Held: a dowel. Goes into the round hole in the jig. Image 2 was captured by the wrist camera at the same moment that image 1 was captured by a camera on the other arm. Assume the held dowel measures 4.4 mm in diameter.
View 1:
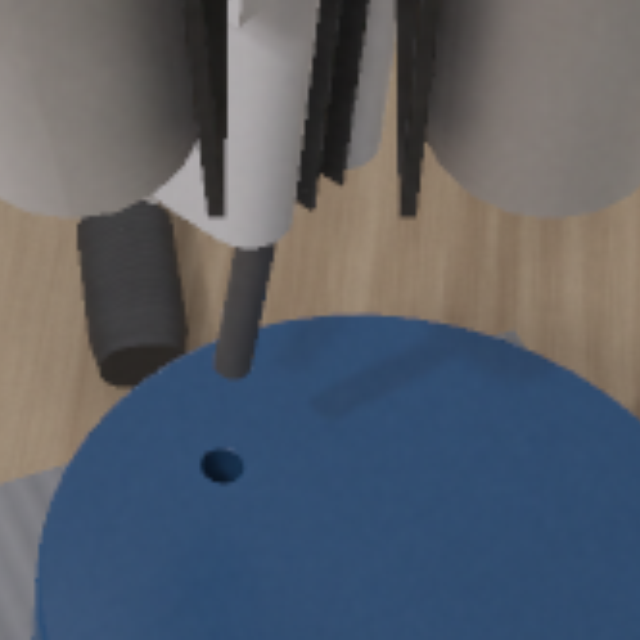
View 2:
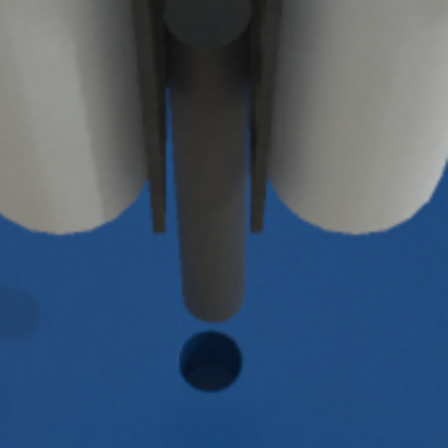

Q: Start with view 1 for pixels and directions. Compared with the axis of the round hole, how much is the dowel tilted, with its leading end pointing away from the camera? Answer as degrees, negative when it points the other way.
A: +1
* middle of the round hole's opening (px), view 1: (222, 465)
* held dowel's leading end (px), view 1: (232, 364)
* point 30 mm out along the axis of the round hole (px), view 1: (246, 300)
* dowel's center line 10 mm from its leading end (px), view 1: (243, 308)
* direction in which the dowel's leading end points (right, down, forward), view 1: [-0.14, 0.70, 0.70]
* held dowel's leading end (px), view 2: (213, 293)
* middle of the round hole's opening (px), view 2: (210, 360)
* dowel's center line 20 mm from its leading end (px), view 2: (210, 180)
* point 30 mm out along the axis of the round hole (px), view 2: (207, 232)
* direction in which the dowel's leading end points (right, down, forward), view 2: [0.01, 0.42, 0.91]
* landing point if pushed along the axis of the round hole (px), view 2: (214, 366)
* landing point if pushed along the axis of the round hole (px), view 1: (218, 464)

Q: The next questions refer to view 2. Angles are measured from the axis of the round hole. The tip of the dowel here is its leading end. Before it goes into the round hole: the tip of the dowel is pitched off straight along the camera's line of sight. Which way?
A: Toward the lens

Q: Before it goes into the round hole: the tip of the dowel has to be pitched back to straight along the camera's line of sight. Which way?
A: Away from the lens
